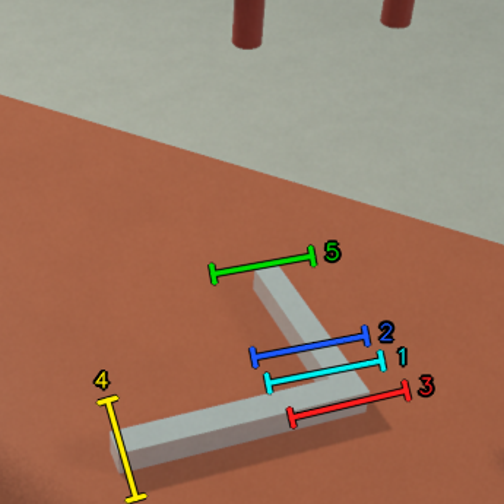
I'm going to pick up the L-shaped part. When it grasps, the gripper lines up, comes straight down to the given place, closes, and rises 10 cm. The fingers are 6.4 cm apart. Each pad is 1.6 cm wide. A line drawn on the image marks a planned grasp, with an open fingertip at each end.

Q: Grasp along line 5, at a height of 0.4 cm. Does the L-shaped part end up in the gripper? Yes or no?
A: No
